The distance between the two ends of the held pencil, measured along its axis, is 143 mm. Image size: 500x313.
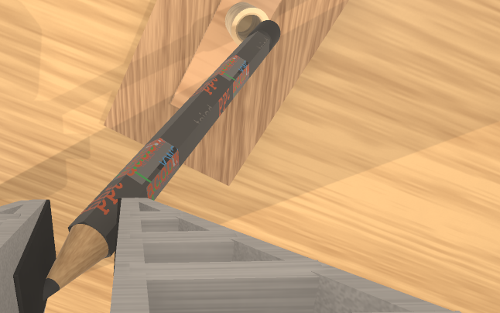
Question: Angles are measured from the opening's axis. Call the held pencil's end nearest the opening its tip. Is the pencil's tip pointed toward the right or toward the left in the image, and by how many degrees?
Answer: Toward the right, 20.9°
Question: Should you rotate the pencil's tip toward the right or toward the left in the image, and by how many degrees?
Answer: Toward the left, 20.9°
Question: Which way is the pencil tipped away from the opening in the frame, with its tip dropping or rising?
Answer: rising
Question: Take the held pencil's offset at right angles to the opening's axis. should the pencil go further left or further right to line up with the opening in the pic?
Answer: further left
